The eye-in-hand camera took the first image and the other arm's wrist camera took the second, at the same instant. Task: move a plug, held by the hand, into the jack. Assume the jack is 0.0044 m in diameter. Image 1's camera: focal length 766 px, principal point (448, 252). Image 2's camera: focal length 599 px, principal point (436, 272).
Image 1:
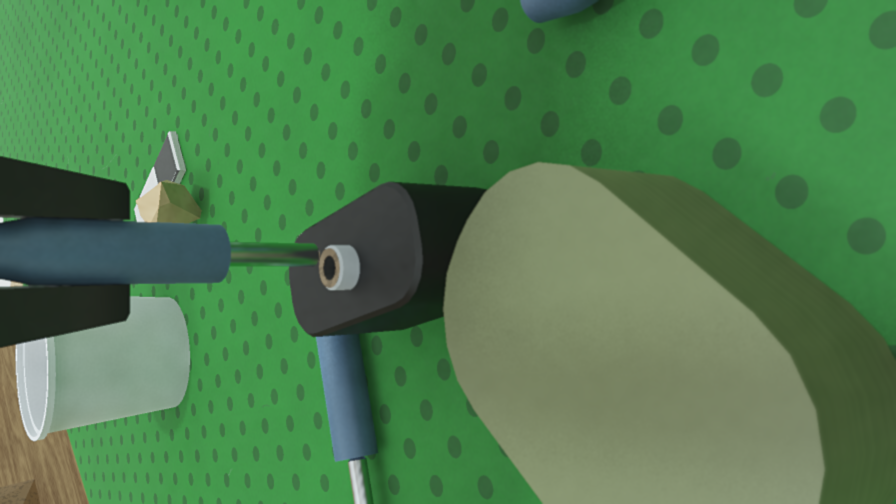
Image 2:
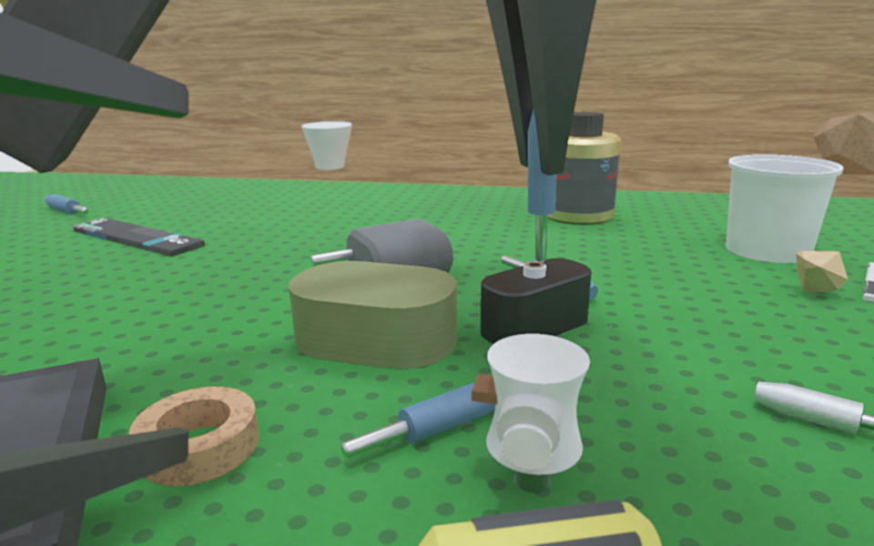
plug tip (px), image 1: (315, 255)
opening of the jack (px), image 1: (329, 267)
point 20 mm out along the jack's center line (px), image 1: (218, 269)
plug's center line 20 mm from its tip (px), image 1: (205, 253)
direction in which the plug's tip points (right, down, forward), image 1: [0.74, 0.01, 0.67]
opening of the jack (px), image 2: (534, 264)
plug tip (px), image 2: (540, 260)
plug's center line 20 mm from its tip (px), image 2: (541, 205)
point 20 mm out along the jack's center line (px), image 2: (537, 209)
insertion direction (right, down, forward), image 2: [0.02, 0.93, 0.36]
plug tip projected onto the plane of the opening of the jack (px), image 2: (540, 266)
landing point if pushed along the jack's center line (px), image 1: (326, 255)

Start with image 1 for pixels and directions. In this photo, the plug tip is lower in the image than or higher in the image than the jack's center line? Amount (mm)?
2 mm higher

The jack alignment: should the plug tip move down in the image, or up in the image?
down

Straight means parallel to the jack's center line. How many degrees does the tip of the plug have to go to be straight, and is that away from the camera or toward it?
3°, toward the camera

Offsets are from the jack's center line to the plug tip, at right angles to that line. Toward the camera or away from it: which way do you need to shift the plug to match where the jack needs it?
Toward

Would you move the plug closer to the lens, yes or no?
Yes

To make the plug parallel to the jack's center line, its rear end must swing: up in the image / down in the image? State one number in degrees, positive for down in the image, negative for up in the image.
1

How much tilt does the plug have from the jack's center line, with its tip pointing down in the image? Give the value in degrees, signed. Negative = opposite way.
1

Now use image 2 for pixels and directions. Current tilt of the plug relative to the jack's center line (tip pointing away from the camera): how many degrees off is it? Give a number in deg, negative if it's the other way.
2

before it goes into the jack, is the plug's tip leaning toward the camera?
no
